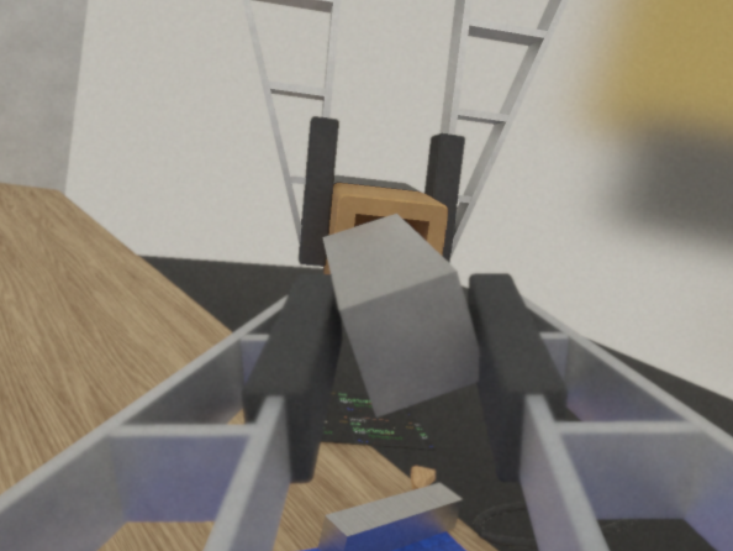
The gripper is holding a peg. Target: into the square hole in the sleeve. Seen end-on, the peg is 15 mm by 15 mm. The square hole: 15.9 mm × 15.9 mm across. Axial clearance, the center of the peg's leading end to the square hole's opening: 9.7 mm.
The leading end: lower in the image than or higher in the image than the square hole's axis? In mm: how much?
1 mm higher
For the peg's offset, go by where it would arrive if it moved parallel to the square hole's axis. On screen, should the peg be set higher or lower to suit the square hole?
lower
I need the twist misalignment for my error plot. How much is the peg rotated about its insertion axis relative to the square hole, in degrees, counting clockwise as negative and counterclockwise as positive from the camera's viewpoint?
24°
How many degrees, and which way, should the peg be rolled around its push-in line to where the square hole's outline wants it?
24° clockwise.
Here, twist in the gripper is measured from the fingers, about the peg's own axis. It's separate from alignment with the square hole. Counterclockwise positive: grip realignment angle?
-16°
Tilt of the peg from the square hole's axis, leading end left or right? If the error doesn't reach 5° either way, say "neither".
neither
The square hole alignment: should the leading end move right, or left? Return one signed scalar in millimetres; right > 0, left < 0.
5
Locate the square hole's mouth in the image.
x=388, y=254
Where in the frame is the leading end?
x=371, y=261
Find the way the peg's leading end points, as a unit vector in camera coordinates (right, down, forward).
[-0.17, -0.25, 0.95]
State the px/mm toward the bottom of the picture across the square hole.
4.6
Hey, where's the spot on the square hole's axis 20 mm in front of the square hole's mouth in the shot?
x=403, y=276
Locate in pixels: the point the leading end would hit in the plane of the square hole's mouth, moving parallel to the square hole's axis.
x=366, y=251
